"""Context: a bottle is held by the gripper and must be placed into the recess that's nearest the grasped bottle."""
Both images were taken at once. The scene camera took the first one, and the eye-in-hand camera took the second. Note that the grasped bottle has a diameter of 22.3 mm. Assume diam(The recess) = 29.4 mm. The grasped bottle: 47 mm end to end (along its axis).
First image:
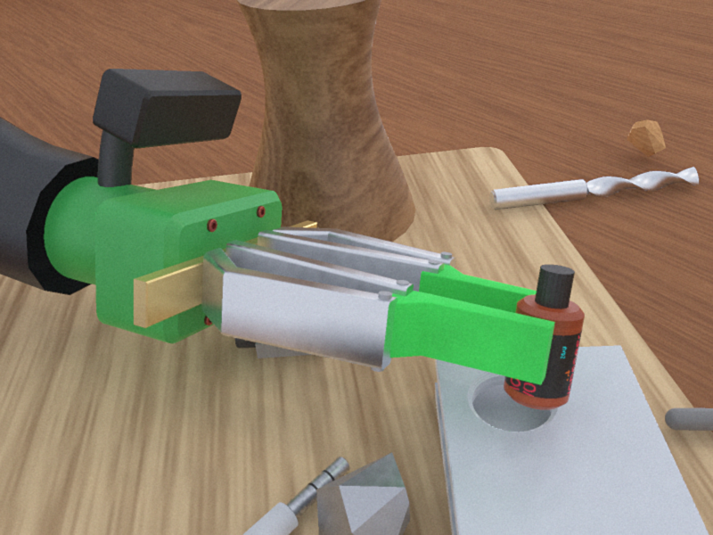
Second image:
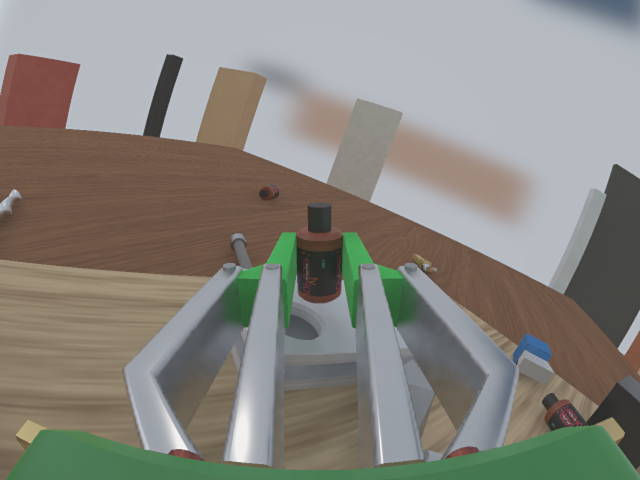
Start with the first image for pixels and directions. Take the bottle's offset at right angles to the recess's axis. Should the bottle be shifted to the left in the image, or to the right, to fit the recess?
It should be shifted to the left.
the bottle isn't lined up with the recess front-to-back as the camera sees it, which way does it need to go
back, away from the camera
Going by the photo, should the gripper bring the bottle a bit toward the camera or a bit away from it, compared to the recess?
A bit away from the camera, 10 mm.
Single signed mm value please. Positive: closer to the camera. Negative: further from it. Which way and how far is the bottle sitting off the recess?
10
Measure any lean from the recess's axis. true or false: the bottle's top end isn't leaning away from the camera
false
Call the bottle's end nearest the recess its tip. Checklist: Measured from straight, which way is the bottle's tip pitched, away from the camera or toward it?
The tip is pitched 19° toward the camera.
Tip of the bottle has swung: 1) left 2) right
1
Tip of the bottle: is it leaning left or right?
Left.
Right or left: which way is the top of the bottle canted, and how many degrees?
Right, 3 degrees
